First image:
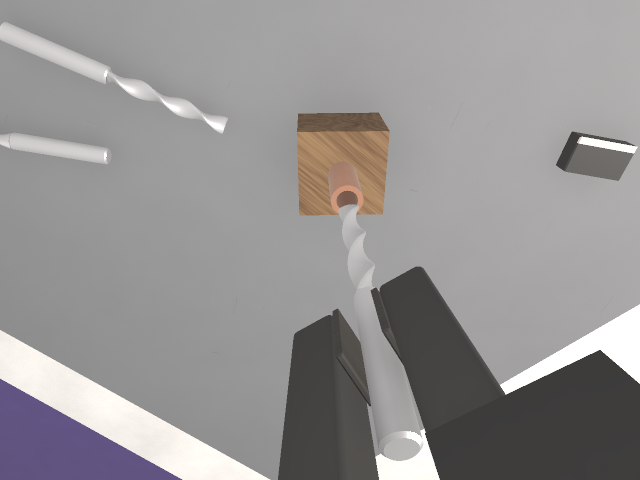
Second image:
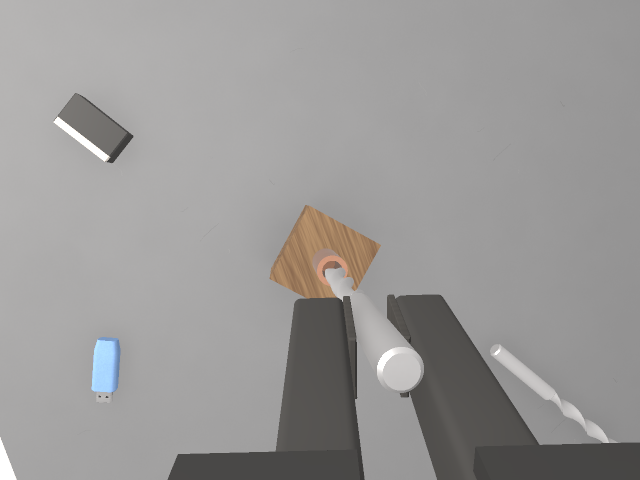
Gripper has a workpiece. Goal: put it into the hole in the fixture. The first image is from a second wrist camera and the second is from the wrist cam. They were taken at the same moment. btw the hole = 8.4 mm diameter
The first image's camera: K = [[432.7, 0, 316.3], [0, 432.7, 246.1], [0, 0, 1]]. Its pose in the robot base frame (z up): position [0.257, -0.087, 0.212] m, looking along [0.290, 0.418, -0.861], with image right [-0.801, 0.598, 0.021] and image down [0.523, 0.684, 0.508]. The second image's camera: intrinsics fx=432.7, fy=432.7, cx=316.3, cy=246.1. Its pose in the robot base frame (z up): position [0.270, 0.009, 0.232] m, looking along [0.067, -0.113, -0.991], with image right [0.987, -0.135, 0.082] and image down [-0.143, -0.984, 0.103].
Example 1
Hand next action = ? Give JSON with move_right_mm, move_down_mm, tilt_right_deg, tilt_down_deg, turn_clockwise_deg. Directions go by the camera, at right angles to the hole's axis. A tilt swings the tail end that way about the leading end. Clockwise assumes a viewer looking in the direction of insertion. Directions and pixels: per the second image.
{"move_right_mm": -0.1, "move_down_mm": 0.1, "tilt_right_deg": 1, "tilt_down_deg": 0, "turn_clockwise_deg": 0}
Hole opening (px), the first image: [347, 200]
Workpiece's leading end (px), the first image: [348, 209]
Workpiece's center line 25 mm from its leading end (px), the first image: [356, 242]
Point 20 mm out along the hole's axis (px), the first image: [351, 224]
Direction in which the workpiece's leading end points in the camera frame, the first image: [-0.03, -0.50, 0.86]
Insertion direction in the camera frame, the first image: [-0.02, -0.51, 0.86]
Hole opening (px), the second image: [332, 270]
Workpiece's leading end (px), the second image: [334, 273]
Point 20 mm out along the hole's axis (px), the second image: [338, 279]
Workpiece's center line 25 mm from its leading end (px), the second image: [343, 285]
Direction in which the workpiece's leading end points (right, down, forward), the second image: [-0.07, -0.10, 0.99]
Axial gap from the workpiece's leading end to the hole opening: 7.1 mm
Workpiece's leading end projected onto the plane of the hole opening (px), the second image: [332, 270]
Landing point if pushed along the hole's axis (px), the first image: [347, 201]
